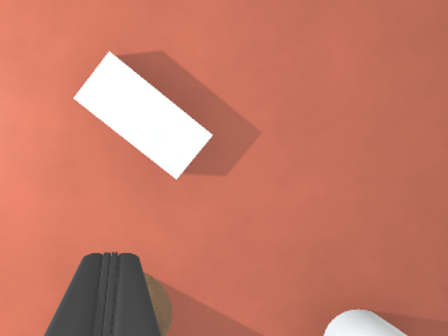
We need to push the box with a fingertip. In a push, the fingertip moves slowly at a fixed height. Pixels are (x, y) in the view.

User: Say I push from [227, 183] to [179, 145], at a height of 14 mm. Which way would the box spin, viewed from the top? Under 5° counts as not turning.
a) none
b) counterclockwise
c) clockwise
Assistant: a
